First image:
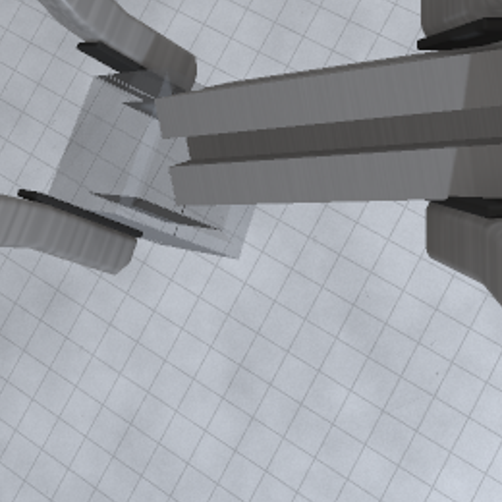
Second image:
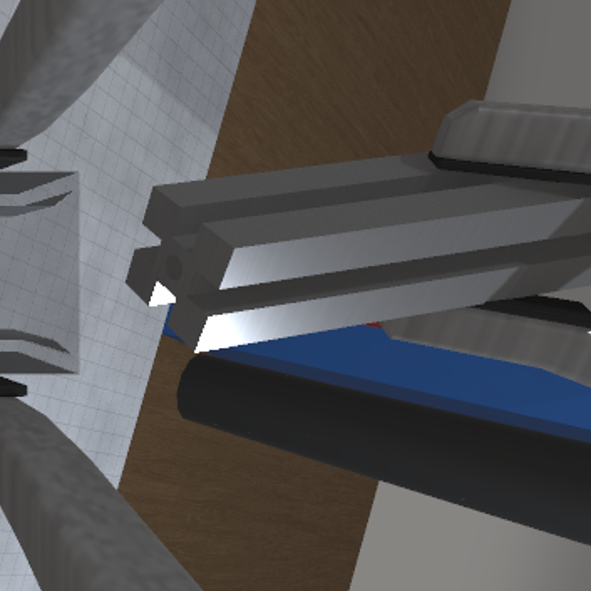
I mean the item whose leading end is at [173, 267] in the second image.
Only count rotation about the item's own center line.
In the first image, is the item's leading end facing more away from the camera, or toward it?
away
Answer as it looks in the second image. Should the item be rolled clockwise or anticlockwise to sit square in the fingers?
anticlockwise
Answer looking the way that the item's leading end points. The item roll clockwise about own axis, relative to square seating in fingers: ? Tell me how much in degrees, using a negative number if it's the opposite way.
-10
